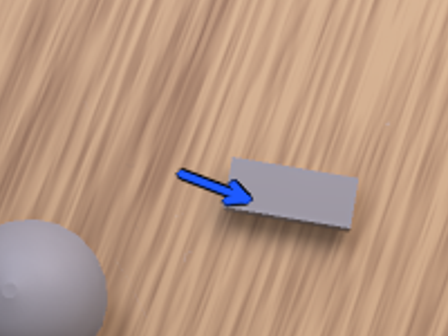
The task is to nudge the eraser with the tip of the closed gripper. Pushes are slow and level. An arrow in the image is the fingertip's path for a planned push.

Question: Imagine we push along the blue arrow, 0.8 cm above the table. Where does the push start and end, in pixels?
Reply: From (181, 173) to (246, 198)

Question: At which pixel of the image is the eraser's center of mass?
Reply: (291, 194)

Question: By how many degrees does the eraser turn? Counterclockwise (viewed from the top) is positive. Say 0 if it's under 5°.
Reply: 9
